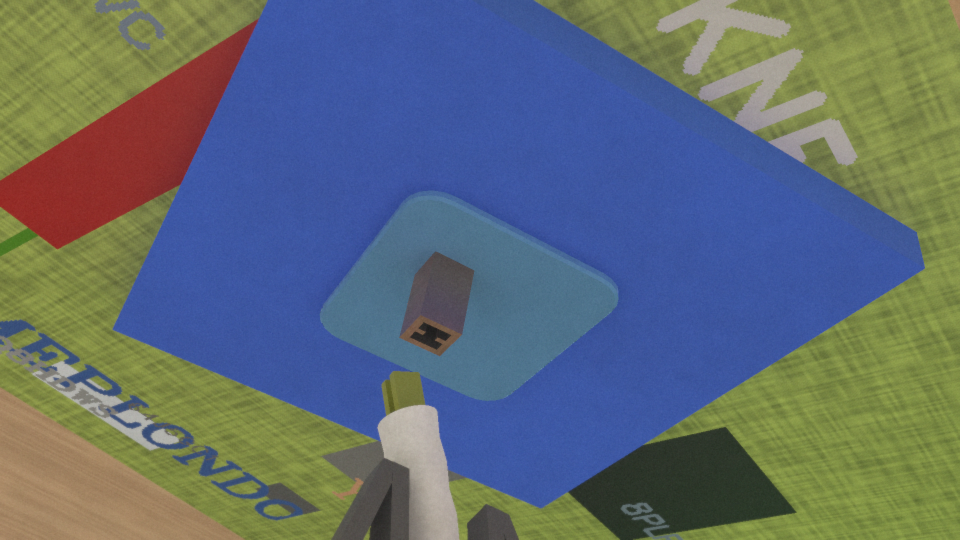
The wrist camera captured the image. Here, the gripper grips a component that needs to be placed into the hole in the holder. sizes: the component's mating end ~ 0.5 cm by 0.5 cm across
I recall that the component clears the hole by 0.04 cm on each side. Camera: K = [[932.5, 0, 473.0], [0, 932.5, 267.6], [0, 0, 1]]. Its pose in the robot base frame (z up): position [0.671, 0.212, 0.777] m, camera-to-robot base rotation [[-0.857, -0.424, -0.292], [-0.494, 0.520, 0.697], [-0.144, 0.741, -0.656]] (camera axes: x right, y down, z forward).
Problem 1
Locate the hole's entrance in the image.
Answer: [430, 336]

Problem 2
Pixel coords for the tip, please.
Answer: [400, 377]

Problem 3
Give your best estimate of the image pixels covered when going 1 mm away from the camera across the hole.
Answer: 3.3

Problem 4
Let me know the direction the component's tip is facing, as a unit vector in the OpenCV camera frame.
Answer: [-0.19, -0.84, 0.51]

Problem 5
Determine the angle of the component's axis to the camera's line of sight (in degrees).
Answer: 65

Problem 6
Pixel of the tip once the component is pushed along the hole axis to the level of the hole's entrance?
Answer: [412, 328]

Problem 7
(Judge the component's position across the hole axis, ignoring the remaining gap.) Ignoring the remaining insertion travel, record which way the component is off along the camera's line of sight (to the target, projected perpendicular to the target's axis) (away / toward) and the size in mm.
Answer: Toward, 1 mm

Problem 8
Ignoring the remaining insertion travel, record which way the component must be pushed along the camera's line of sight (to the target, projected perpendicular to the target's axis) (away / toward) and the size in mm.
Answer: Away, 1 mm

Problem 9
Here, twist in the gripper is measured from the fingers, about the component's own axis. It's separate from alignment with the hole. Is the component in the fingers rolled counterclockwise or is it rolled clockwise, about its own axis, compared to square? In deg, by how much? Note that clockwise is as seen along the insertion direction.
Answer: 6° counterclockwise

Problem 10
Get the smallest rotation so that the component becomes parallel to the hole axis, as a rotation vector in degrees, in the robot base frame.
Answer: [-1, 22, 0]

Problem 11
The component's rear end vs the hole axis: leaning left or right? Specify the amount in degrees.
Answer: 21° right

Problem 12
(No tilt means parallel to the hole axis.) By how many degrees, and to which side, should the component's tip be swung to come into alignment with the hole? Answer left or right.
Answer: 21 degrees, right

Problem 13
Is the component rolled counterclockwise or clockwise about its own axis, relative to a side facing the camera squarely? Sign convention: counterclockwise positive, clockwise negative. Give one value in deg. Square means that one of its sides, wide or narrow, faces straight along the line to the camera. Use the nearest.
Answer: -29

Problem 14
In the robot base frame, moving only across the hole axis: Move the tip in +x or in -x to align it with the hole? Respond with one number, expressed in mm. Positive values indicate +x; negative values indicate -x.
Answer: -4

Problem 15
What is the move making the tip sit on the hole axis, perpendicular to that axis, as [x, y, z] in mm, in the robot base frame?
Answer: [-3.7, -0.1, 0.0]

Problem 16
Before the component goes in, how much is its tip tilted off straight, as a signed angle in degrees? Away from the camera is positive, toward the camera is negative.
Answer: -7°

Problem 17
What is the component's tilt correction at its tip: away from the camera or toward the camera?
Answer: The tip needs 7° away from the camera.

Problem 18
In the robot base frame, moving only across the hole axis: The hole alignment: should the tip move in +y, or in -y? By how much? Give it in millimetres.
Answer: 0 mm
